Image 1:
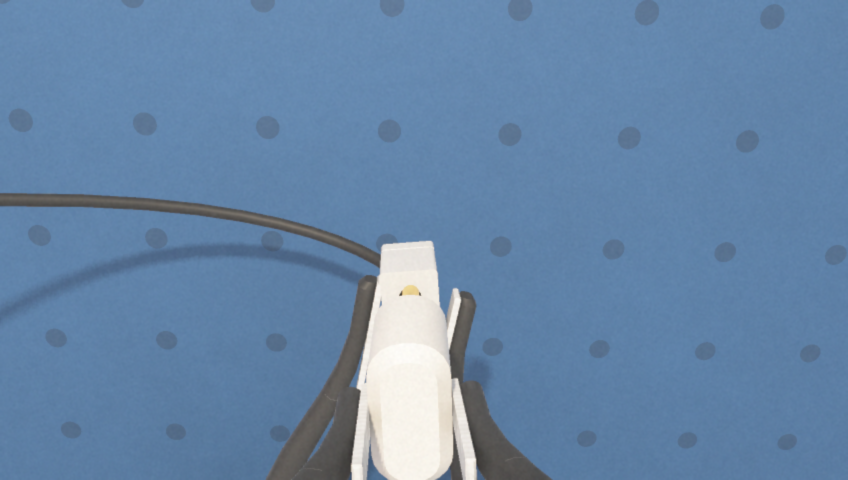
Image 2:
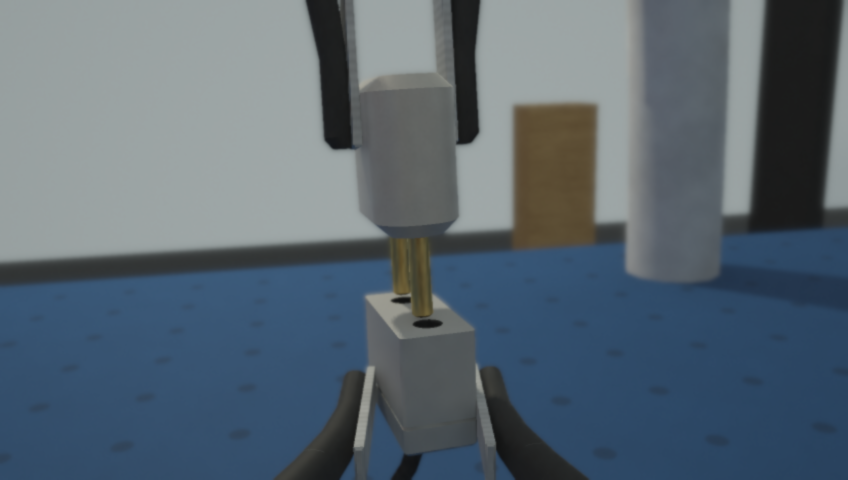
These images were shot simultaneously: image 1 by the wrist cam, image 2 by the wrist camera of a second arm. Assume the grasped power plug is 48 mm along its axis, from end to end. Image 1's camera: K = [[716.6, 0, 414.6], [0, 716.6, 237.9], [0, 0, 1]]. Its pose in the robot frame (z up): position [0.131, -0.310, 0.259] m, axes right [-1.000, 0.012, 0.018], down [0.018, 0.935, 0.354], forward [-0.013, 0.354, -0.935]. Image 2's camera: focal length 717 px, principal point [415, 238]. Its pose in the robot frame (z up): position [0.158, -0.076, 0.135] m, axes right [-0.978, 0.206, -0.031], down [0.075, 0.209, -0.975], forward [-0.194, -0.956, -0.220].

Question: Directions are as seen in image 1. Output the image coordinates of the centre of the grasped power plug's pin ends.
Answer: [412, 324]

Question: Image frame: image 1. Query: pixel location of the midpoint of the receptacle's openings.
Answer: [412, 330]

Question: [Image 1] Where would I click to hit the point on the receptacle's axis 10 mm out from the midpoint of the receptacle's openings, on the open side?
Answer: [413, 347]

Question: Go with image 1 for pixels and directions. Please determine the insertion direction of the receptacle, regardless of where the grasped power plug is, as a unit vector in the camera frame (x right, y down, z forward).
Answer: [-0.02, -0.32, 0.95]

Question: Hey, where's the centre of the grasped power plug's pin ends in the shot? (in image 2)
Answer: [412, 303]

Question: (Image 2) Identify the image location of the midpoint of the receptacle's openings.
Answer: [415, 311]

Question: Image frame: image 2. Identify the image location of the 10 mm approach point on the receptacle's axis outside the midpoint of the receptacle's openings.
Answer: [413, 265]

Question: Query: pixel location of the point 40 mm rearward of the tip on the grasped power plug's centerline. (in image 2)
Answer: [399, 115]

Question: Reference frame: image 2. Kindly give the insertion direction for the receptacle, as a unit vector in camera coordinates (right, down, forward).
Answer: [0.04, 0.98, 0.18]

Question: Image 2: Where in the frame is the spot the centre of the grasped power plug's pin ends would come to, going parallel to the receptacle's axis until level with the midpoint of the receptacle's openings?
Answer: [412, 308]

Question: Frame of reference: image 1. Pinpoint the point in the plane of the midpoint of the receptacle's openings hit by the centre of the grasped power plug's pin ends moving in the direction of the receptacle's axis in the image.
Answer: [412, 323]

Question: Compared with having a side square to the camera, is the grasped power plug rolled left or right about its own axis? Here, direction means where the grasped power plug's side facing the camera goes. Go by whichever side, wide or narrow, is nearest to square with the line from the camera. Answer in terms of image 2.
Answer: Right

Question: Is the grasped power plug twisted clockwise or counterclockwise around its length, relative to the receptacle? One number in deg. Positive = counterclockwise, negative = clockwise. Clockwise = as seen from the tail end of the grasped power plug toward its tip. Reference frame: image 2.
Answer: -2

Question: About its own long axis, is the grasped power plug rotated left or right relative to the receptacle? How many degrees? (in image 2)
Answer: Left, 2°

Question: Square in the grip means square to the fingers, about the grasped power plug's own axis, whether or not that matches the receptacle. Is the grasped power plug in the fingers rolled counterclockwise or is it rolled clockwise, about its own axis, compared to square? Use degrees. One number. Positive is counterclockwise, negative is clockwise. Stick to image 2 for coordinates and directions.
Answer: 0

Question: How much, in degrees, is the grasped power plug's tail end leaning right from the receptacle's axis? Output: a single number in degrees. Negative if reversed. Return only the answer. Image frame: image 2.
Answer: -1

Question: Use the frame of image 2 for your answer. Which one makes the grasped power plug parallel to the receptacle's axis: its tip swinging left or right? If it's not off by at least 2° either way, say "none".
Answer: none

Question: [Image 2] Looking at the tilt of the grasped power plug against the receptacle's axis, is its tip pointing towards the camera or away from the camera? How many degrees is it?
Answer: 0°

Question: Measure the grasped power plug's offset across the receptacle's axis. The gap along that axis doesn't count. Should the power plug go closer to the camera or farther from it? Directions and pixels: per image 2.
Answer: Closer

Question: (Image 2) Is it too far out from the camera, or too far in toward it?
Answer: Too far out from the camera, 2.1 mm.

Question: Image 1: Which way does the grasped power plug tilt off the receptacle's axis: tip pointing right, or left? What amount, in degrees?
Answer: Right, 1°

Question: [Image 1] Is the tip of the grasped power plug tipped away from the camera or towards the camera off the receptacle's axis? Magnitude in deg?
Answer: 0°

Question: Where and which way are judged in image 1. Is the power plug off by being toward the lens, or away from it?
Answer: Toward the lens, 2.2 mm.

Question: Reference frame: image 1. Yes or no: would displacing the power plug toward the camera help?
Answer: No
